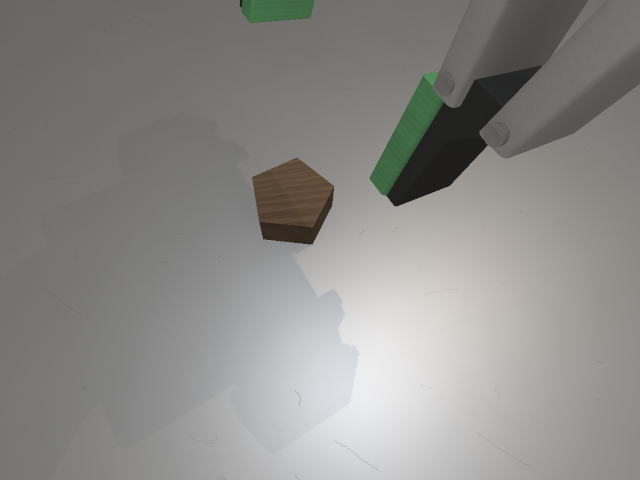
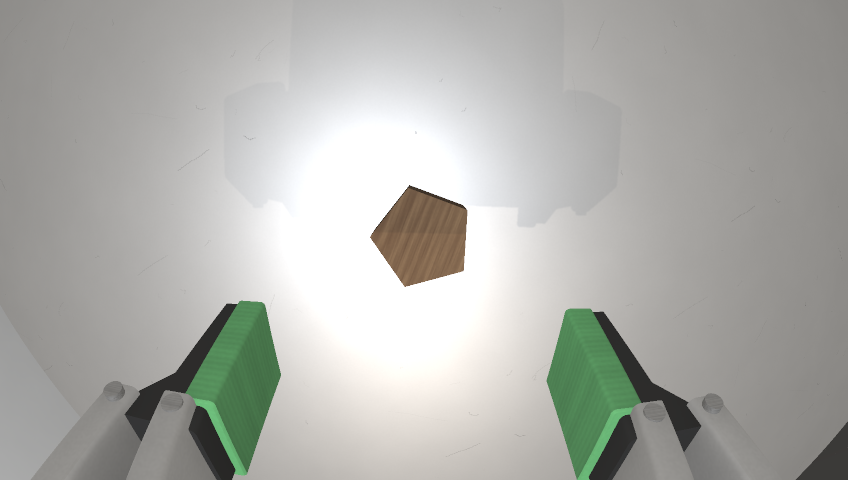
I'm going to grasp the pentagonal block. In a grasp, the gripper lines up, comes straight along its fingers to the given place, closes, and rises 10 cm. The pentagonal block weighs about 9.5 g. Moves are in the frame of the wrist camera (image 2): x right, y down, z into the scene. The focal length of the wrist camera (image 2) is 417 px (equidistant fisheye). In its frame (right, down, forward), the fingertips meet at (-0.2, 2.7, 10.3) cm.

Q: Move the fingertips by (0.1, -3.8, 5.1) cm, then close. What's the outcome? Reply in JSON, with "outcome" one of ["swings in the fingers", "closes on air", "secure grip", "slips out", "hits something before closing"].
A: {"outcome": "secure grip"}

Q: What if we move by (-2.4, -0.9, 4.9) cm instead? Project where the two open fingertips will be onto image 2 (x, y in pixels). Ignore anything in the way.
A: (259, 285) and (452, 292)

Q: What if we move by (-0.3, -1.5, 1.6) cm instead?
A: (279, 278) and (529, 284)

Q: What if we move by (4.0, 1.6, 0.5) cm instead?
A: (427, 397) and (666, 383)

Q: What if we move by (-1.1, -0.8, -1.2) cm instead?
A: (216, 317) and (528, 328)
